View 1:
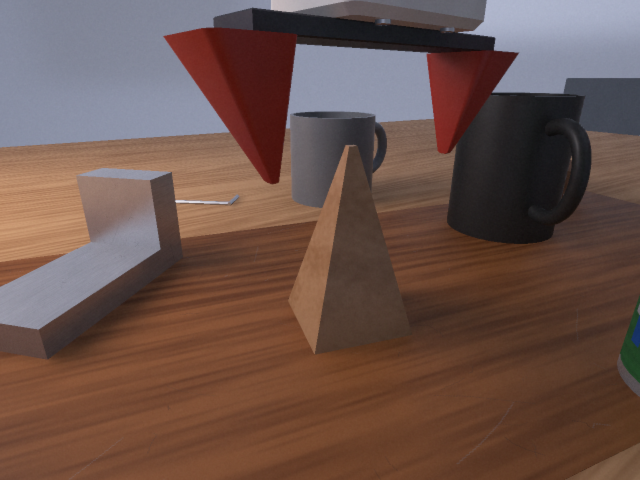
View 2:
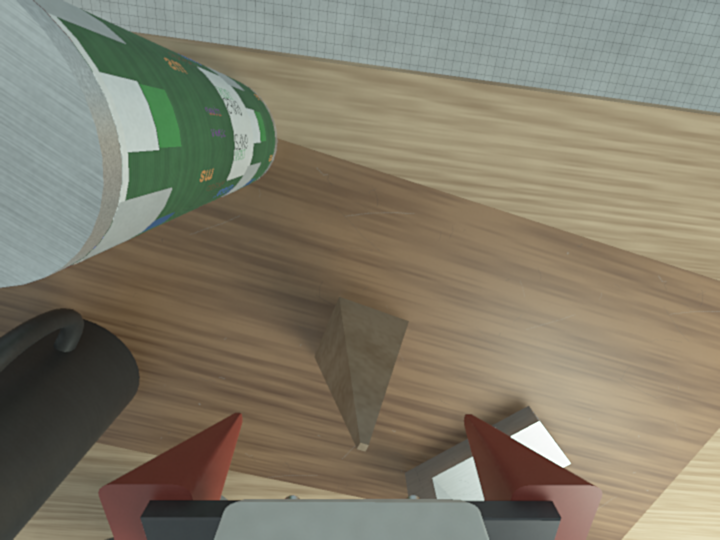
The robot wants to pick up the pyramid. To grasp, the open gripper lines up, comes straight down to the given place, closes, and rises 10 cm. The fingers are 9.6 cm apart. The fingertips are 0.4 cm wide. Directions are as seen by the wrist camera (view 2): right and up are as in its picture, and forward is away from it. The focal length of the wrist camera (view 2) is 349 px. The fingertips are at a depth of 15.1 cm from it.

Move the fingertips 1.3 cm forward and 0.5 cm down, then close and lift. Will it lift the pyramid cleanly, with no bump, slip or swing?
Yes
